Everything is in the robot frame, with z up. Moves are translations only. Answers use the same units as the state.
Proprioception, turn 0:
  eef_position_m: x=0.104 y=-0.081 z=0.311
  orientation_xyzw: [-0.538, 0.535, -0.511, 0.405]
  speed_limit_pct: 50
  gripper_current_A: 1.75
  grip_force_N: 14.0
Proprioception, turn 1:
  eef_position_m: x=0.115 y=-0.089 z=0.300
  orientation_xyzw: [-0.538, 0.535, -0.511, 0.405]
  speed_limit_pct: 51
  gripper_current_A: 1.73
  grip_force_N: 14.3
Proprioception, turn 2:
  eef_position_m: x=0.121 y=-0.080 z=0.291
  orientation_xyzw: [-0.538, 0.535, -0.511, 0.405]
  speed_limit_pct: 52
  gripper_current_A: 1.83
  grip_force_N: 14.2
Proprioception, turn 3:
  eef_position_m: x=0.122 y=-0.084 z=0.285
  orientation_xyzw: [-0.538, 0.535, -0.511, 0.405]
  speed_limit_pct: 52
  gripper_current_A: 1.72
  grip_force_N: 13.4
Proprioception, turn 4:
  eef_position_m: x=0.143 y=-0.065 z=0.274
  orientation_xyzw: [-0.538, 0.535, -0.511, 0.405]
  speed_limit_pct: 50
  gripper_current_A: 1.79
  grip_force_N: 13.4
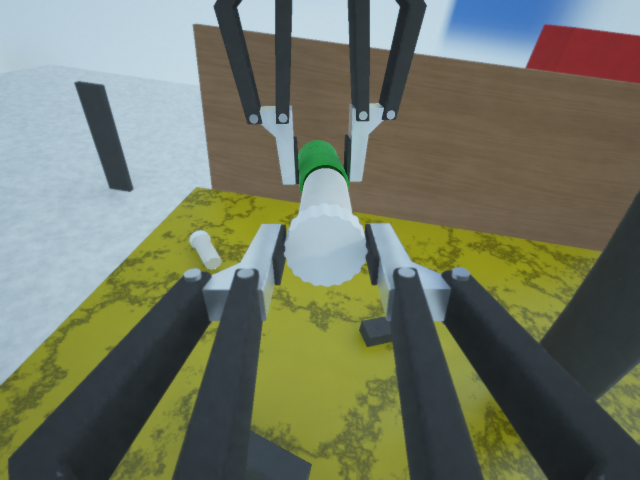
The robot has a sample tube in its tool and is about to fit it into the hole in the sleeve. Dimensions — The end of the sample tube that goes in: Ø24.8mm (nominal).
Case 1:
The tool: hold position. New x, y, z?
x=0.143 y=-0.065 z=0.274

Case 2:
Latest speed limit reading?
50%

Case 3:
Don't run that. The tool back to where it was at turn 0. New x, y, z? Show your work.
Now at x=0.143 y=-0.065 z=0.274
Move by x=-0.039 y=-0.016 z=0.037
x: 0.143 - 0.039 = 0.104
y: -0.065 - 0.016 = -0.081
z: 0.274 + 0.037 = 0.311
So: x=0.104 y=-0.081 z=0.311
